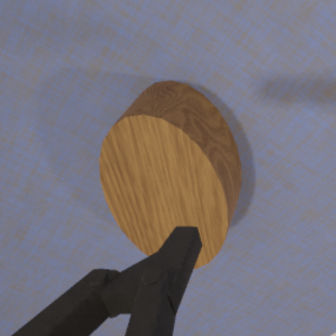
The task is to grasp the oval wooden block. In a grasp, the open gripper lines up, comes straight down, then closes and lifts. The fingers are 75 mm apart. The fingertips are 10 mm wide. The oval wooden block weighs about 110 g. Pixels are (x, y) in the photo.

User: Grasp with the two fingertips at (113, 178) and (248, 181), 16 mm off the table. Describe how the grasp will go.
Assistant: It's held firmly, and lifts cleanly.
